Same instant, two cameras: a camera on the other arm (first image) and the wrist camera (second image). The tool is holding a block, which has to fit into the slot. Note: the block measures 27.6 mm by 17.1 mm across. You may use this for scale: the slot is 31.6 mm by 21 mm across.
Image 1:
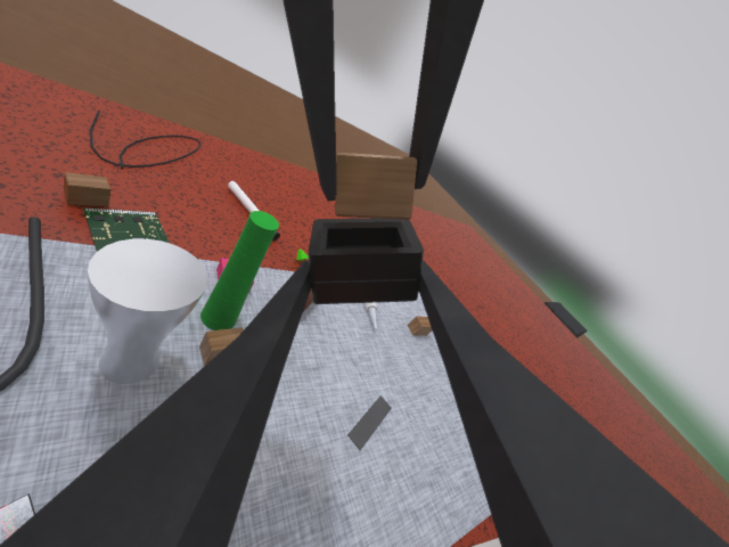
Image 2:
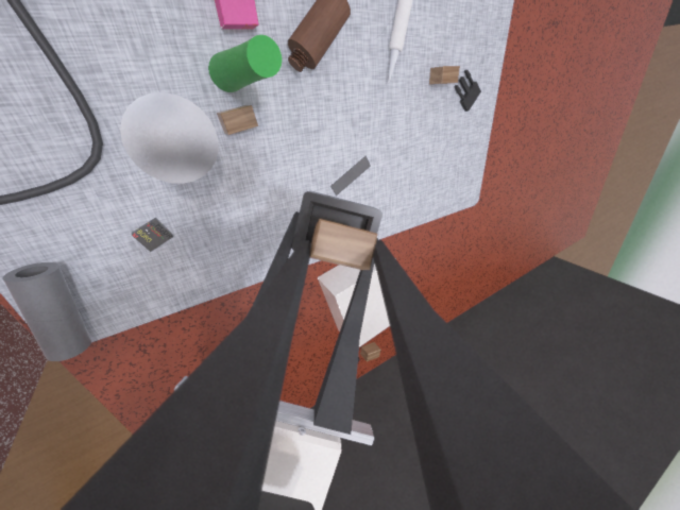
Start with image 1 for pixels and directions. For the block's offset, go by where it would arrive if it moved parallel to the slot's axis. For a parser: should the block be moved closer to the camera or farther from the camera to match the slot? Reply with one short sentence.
It should be moved farther from the camera.

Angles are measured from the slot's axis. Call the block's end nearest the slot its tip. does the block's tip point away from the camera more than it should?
no

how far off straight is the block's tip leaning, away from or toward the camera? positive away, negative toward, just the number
-18°

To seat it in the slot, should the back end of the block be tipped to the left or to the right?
left

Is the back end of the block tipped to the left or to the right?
right

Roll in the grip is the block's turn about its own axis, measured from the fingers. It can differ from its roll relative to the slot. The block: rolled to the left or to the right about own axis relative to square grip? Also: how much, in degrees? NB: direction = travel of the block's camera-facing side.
13° left

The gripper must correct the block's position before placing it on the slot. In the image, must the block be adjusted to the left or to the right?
To the left

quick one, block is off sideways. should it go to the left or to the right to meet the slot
to the left

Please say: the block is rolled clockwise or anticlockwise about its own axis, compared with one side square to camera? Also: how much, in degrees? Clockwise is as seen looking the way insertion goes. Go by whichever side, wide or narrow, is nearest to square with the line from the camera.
6° anticlockwise

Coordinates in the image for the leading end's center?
[371, 216]

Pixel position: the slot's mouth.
[364, 234]

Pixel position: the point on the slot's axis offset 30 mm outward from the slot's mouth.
[364, 159]

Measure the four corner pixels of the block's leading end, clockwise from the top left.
[337, 213], [400, 216], [408, 219], [337, 216]

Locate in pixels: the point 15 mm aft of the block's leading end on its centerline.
[373, 175]

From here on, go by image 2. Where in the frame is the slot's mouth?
[336, 231]

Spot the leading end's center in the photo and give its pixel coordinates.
[338, 247]

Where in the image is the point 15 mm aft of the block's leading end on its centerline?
[342, 245]

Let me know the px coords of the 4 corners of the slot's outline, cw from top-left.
[313, 205], [369, 219], [359, 255], [304, 242]

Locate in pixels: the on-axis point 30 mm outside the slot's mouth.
[337, 241]

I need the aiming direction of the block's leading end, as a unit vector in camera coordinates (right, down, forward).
[-0.16, 0.04, 0.99]

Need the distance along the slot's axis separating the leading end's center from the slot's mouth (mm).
10.8

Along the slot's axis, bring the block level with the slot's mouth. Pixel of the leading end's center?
[337, 243]

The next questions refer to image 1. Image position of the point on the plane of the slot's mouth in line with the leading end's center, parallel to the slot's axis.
[370, 241]
